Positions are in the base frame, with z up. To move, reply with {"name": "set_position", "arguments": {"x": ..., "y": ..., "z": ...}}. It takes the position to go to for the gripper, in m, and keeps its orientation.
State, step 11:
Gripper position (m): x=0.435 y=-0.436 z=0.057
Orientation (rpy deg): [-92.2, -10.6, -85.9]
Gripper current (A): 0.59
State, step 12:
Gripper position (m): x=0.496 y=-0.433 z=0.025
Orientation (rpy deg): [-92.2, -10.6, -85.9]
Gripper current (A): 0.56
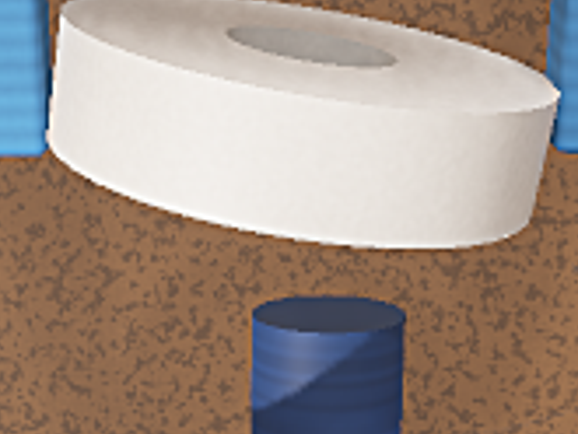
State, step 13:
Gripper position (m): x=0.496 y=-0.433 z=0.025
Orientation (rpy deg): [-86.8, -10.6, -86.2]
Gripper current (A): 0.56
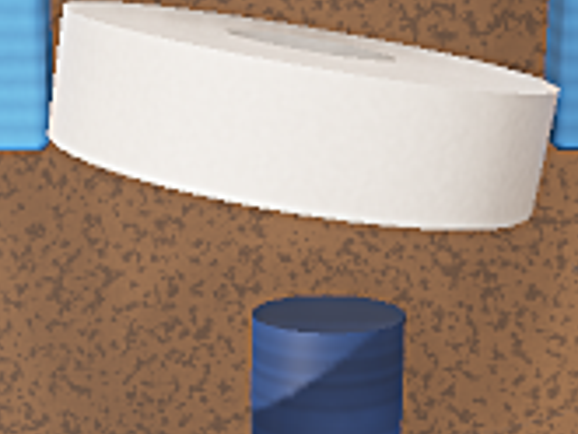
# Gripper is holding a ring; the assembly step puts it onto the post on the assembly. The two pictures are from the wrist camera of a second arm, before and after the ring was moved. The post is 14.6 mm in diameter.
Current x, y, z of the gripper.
x=0.496 y=-0.433 z=0.025
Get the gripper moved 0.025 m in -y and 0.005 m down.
{"name": "set_position", "arguments": {"x": 0.496, "y": -0.458, "z": 0.020}}
